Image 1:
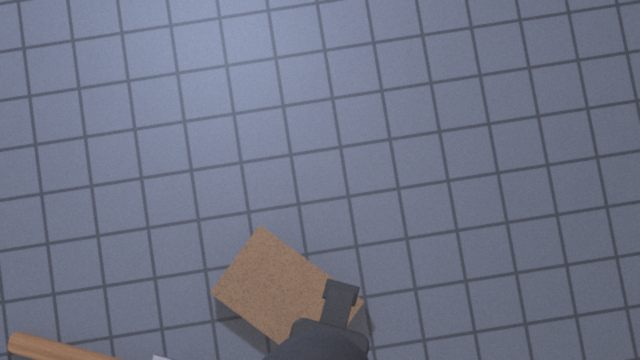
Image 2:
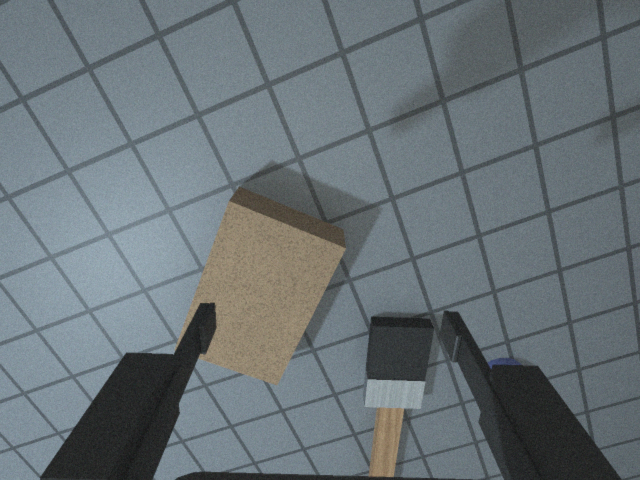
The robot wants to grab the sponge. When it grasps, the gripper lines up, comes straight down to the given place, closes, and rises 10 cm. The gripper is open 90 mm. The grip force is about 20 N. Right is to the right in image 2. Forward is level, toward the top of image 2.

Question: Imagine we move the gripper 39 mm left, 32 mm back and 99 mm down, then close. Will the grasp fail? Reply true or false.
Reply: false

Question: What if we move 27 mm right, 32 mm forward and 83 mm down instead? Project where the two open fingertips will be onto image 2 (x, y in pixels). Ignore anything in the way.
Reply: (294, 183) and (456, 189)

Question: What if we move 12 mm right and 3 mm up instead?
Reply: (245, 318) and (474, 326)
